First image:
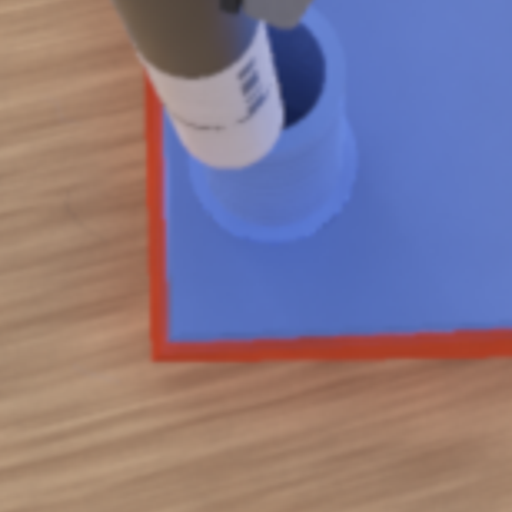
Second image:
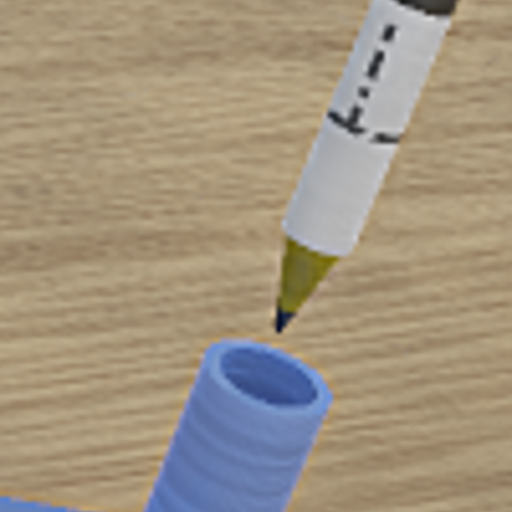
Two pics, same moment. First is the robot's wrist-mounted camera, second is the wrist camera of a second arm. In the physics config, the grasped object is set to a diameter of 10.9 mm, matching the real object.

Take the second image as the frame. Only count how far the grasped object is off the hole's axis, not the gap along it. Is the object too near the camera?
No
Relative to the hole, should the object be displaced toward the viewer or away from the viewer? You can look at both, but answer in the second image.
Toward the viewer
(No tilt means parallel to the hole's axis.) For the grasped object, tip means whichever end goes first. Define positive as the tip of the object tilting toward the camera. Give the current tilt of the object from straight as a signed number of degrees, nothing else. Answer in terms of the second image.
2.2
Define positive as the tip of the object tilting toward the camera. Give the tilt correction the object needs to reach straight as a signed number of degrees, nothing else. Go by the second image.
-2.2
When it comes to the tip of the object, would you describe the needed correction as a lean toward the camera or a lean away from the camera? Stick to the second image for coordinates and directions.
Away
